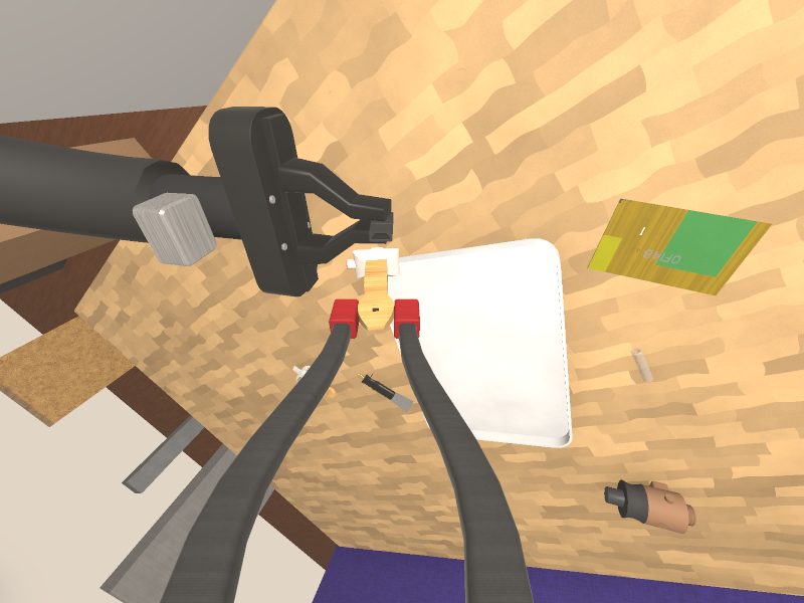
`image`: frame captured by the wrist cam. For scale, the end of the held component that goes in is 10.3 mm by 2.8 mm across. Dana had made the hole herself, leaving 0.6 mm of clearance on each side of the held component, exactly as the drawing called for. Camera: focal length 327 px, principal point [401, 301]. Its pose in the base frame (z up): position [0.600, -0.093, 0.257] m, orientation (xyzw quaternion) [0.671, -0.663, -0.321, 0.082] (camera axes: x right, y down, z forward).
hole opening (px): [380, 236]
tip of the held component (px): [377, 249]
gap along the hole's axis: 19.7 mm
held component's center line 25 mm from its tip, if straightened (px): [374, 272]
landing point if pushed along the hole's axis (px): [378, 234]

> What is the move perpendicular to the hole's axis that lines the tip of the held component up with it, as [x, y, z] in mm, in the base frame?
[-1.6, -0.8, -0.4]

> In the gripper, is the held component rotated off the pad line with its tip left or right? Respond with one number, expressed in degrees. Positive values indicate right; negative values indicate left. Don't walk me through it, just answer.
-3.2

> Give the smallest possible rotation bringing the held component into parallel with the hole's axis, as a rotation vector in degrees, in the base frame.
[-3, -1, -1]

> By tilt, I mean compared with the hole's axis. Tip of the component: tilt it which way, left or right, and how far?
2.9° to the right

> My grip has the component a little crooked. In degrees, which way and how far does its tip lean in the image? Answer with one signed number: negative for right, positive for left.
2.9°

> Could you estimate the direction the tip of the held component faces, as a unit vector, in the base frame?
[0.05, 0.37, -0.93]

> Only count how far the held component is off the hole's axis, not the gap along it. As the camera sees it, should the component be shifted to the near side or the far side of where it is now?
the far side

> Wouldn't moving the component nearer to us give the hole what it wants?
No

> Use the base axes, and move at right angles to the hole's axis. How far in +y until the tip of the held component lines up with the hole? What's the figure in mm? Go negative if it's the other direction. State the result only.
-0.8

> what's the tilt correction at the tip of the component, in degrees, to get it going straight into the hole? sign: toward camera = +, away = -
+2.3°

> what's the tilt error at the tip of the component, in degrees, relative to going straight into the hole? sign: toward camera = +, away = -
-2.3°
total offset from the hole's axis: 1.8 mm
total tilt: 3.7°
